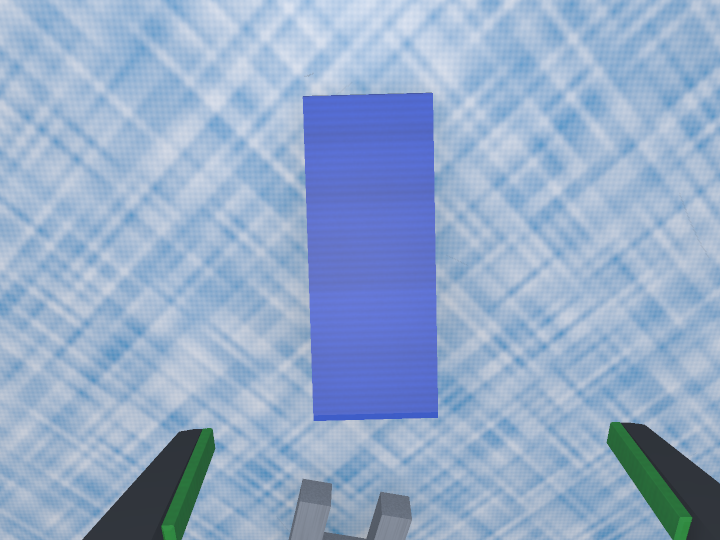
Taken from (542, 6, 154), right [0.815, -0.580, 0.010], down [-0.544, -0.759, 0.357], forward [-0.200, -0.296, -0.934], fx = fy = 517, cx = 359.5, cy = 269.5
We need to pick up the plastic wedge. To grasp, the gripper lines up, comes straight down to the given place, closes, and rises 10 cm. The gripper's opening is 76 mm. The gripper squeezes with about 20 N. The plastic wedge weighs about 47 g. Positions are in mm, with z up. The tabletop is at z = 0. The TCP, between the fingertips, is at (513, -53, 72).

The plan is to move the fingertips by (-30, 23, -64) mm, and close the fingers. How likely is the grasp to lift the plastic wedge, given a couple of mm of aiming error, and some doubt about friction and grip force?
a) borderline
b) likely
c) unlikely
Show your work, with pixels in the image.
Open fingertips: (144, 296) and (391, 293)
Their height above the table: 8 mm
Way in: a finger hits the plastic wedge at (399, 316).
Answer: c

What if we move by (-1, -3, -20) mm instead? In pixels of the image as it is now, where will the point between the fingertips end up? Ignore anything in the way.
(406, 387)

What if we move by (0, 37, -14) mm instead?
(301, 263)
